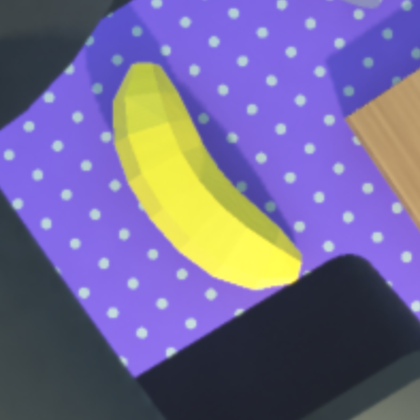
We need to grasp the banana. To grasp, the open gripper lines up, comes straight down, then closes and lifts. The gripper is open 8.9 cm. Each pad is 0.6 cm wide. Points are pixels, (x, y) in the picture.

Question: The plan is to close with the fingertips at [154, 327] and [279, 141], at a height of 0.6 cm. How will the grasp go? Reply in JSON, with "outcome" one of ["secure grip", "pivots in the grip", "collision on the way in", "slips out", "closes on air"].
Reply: {"outcome": "secure grip"}
